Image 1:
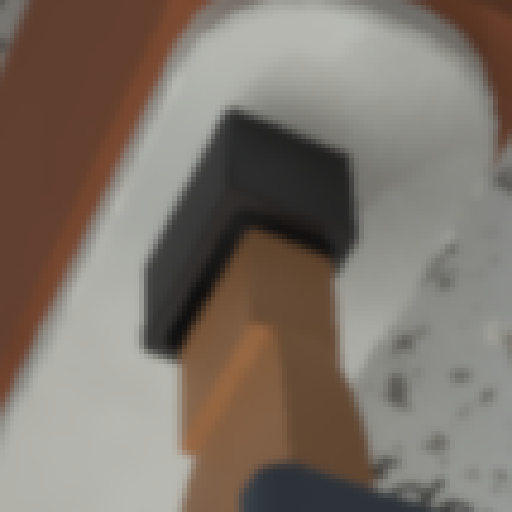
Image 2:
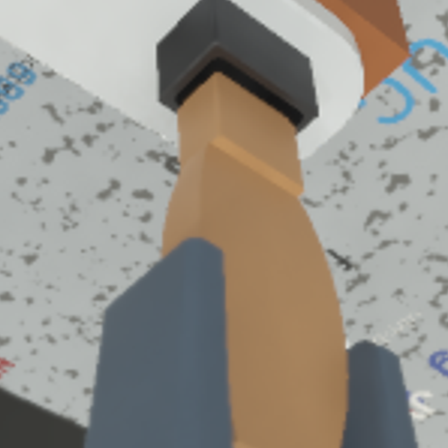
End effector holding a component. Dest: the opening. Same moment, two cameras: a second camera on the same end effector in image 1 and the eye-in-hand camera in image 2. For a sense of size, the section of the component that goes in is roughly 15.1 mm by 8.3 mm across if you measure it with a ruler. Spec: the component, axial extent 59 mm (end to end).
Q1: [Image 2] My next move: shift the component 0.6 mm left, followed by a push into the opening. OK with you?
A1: No. That move goes the wrong way. Move the component 0.6 mm right. Then guide it straight in.
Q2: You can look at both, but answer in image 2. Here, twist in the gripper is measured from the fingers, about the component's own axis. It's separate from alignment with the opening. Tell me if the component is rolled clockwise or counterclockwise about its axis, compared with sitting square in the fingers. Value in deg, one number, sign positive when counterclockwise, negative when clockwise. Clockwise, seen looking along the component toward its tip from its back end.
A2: 0
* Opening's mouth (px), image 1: (247, 296)
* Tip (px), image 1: (254, 300)
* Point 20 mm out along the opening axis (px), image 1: (252, 448)
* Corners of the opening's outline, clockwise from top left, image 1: (237, 203), (340, 243), (257, 381), (159, 346)
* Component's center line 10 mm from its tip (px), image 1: (257, 373)
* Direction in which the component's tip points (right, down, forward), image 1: [-0.01, -0.76, 0.65]
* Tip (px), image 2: (236, 112)
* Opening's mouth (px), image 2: (239, 108)
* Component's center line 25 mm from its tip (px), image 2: (249, 242)
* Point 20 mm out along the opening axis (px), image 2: (250, 210)
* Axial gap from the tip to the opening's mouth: 0.2 mm
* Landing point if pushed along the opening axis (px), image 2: (236, 111)
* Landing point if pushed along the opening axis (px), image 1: (254, 299)
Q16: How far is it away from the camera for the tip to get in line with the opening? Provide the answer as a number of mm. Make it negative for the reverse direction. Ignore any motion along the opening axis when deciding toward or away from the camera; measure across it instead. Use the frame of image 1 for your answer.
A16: -0.4
